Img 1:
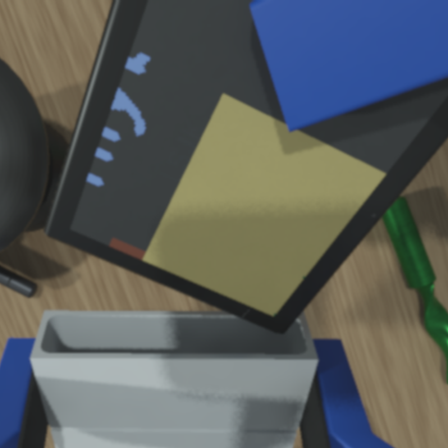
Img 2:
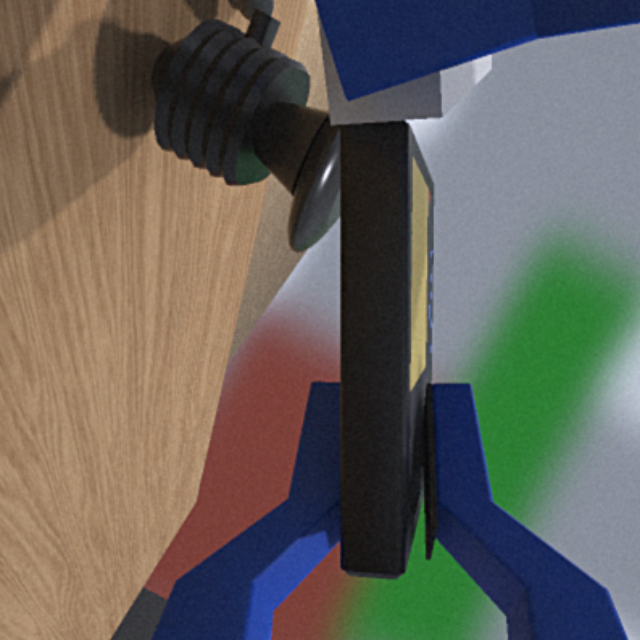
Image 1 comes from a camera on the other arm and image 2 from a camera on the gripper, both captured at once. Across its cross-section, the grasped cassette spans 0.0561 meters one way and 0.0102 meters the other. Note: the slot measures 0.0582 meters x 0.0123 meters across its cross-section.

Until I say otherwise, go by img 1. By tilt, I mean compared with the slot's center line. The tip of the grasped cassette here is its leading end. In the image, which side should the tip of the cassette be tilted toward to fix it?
Right
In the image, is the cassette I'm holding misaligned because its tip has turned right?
No
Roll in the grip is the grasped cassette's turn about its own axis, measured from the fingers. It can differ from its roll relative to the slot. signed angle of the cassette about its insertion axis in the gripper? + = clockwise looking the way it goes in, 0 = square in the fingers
-8°
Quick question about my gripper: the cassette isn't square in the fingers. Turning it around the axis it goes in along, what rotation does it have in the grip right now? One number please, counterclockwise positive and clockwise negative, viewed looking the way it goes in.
8°
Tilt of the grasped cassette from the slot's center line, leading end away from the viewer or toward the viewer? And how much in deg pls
away, 1°
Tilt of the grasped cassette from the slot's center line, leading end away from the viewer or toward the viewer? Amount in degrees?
away, 1°
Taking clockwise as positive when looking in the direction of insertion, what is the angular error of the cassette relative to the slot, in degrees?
7°
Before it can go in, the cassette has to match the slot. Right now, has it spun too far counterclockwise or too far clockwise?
clockwise
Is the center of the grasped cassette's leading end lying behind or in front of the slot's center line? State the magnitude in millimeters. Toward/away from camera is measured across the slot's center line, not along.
behind, 6.7 mm
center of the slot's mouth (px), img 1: (173, 333)
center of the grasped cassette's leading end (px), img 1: (168, 277)
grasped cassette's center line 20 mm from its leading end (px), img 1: (209, 203)
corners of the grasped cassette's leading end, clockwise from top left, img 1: (59, 219), (275, 312), (276, 333), (48, 237)
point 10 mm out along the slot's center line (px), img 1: (173, 299)
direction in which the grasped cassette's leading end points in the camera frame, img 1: [-0.38, 0.68, 0.63]
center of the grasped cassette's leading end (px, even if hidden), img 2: (397, 154)
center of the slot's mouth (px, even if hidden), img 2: (428, 90)
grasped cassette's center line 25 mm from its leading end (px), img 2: (396, 289)
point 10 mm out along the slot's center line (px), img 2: (431, 149)
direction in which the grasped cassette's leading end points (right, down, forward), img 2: [0.00, -1.00, -0.09]
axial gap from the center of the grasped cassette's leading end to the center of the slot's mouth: 10.8 mm
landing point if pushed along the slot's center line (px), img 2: (392, 92)
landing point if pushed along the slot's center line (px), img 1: (169, 313)
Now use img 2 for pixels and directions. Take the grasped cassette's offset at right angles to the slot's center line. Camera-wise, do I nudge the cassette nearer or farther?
nearer
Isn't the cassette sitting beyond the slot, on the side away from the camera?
Yes
